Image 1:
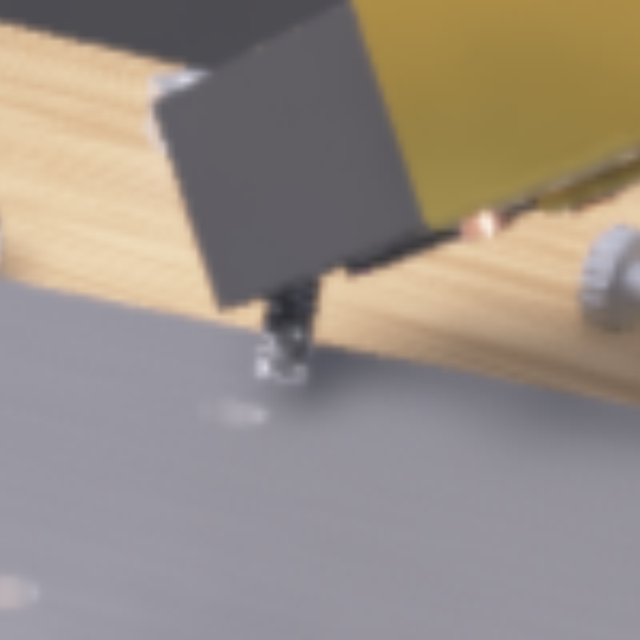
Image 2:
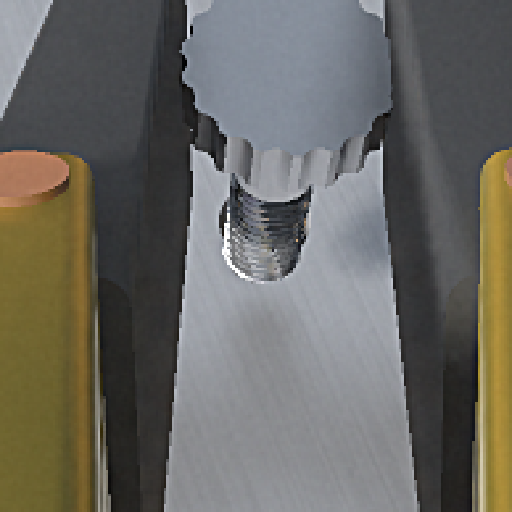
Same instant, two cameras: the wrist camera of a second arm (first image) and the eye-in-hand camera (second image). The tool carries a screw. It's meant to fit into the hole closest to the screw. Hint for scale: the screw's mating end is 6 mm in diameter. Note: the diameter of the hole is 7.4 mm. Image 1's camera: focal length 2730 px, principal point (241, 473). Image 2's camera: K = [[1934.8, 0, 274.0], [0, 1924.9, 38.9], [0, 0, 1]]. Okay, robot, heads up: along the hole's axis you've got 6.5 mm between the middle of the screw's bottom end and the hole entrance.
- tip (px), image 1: (280, 373)
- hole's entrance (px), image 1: (232, 412)
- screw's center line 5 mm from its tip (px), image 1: (287, 327)
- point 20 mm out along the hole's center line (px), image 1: (246, 232)
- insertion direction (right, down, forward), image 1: [-0.07, 0.93, 0.37]
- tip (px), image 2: (261, 250)
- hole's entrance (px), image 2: (265, 220)
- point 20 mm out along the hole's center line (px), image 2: (261, 77)
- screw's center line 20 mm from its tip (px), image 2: (284, 104)
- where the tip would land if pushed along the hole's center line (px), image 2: (262, 292)
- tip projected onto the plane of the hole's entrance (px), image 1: (275, 431)
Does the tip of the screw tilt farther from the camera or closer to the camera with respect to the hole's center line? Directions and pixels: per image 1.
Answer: closer
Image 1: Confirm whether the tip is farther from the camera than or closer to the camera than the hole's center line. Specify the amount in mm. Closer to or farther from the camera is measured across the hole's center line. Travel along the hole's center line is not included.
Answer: closer, 4.4 mm
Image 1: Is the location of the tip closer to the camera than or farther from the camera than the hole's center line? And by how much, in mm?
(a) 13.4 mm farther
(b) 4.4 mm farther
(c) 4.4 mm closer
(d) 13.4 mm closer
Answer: c
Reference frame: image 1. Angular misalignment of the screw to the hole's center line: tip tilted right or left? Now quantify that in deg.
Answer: left, 4°
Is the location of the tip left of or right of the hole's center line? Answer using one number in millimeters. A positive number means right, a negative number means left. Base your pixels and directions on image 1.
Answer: 4.8
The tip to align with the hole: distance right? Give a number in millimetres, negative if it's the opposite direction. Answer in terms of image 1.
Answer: -4.8
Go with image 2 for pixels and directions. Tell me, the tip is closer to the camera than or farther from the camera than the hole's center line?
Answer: closer
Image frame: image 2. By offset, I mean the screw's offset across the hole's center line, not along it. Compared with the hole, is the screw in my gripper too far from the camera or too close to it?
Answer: It's too close to the camera.
